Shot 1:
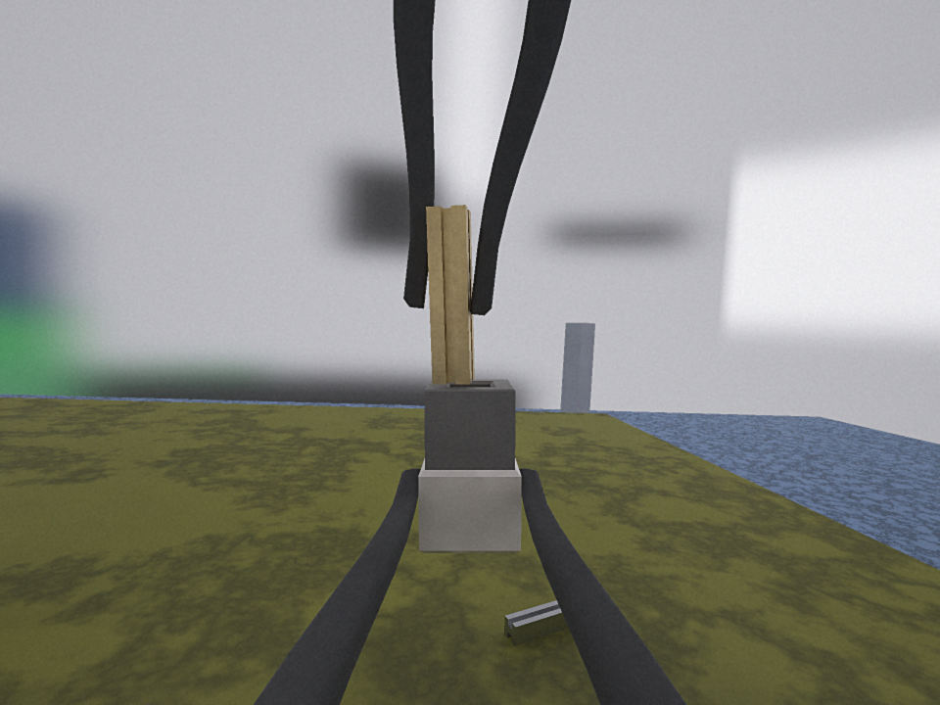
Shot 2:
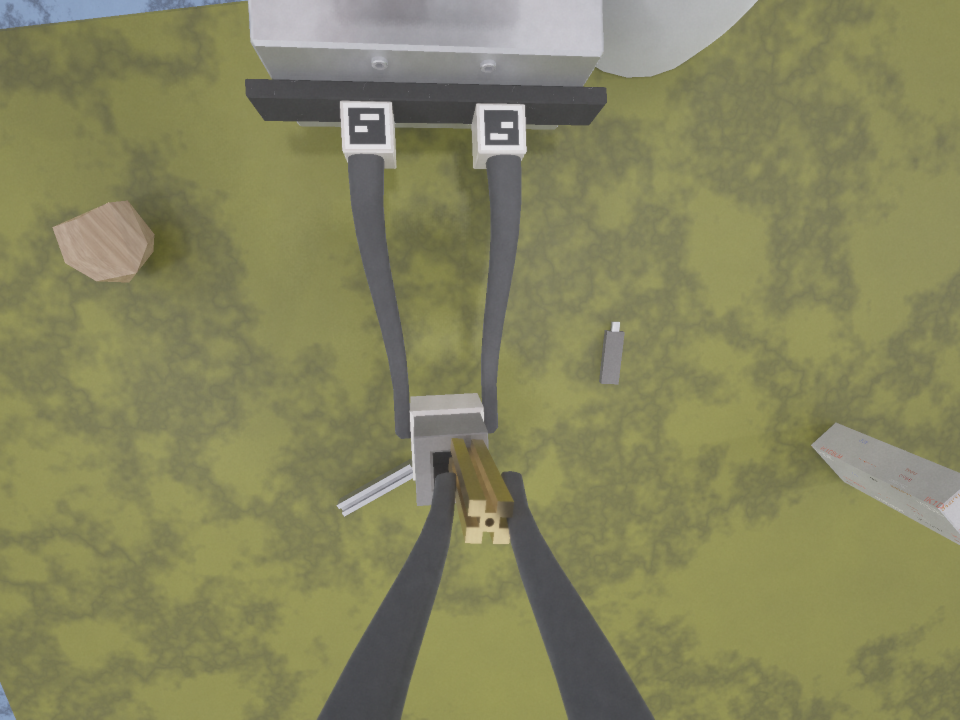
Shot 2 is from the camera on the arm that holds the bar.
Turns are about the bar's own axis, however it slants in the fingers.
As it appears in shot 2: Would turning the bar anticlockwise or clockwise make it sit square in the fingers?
anticlockwise
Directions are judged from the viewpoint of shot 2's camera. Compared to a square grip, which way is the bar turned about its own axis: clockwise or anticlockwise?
clockwise
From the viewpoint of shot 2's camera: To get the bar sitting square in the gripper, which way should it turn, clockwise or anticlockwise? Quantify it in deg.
7 degrees anticlockwise
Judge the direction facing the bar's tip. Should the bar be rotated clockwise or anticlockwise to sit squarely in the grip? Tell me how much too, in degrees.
7 degrees clockwise
